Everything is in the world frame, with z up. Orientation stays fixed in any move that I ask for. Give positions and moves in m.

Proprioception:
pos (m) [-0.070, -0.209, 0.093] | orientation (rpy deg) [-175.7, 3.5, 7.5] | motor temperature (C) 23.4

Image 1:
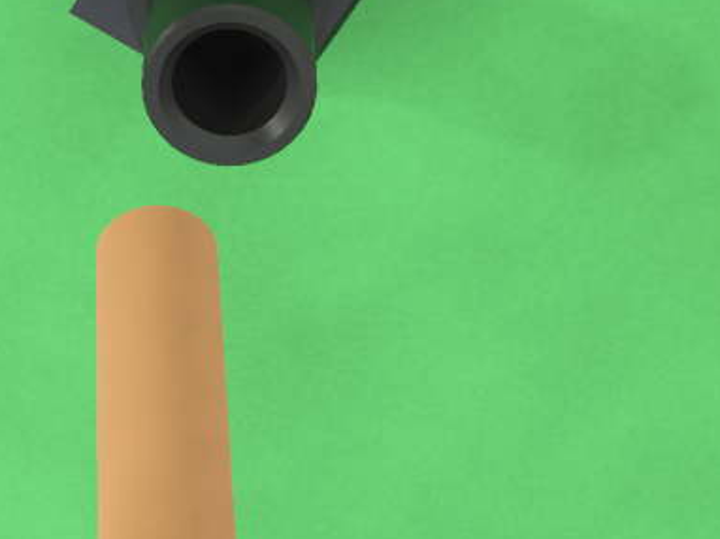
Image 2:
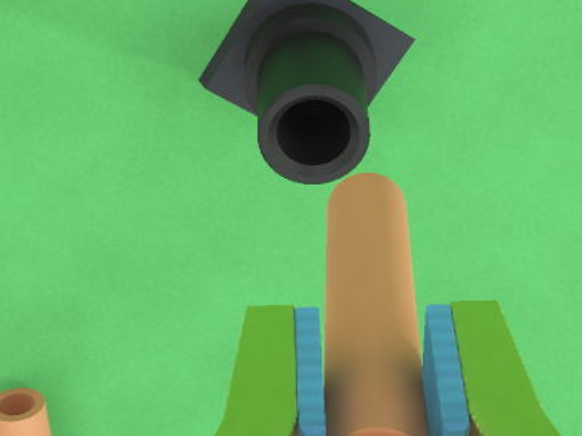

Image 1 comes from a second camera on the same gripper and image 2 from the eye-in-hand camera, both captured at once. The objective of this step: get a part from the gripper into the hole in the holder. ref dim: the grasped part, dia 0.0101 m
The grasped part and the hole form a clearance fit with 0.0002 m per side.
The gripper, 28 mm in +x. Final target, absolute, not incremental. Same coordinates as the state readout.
[-0.042, -0.209, 0.093]
